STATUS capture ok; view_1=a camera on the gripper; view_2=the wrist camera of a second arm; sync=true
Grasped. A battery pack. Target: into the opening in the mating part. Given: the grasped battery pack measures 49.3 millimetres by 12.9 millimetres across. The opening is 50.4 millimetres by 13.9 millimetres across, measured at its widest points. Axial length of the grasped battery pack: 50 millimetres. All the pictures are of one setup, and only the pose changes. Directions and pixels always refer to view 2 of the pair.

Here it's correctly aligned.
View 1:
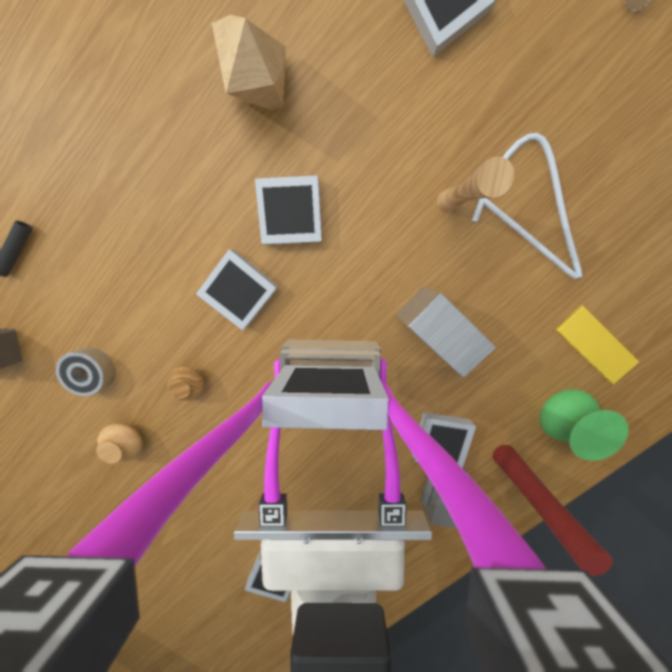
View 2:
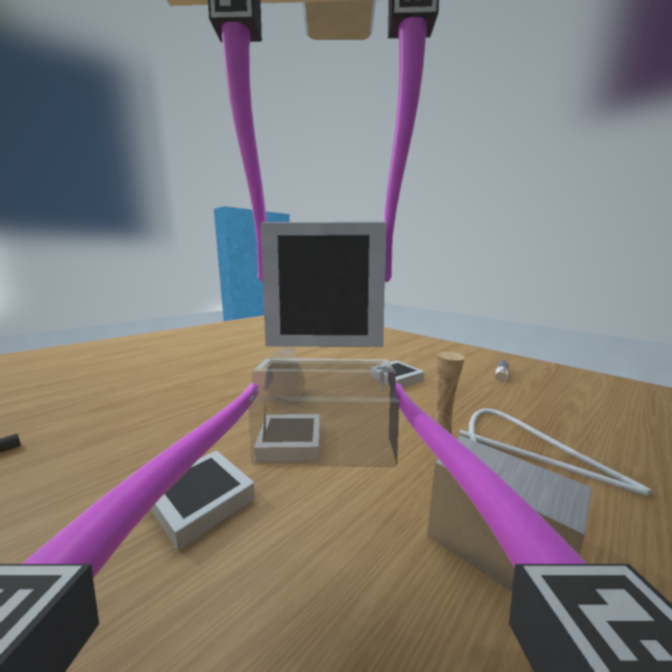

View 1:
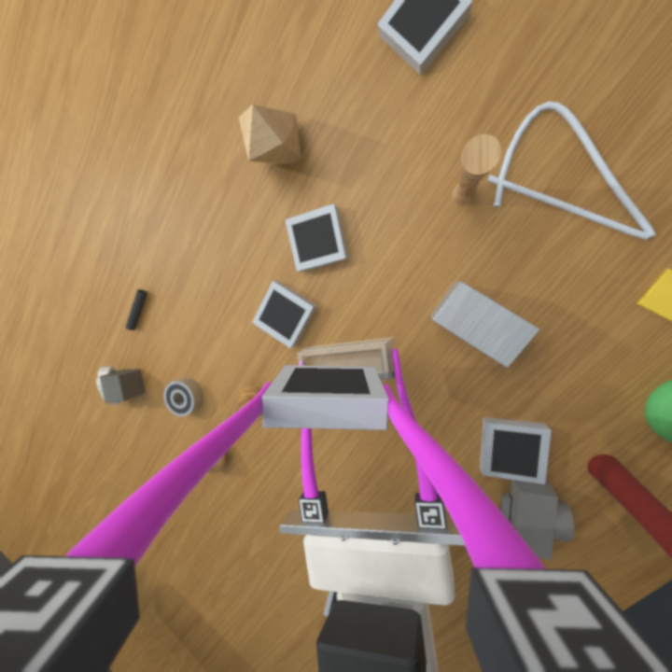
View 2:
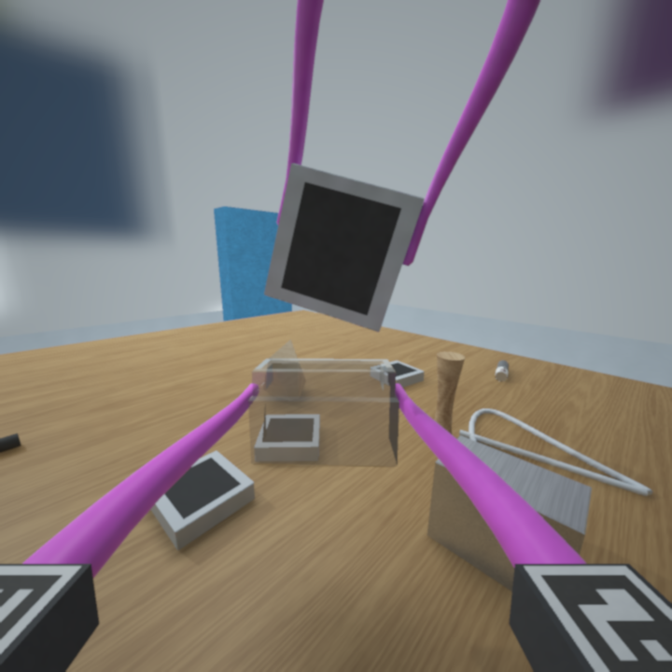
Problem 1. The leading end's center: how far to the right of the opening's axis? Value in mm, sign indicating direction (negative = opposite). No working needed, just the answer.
-0.4
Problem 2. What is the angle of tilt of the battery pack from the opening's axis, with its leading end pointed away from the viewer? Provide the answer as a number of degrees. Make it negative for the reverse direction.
9
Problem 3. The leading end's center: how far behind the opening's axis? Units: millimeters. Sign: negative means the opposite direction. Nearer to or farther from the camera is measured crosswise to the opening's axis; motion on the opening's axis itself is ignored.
-3.2
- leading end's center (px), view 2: (323, 310)
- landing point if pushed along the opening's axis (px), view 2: (324, 366)
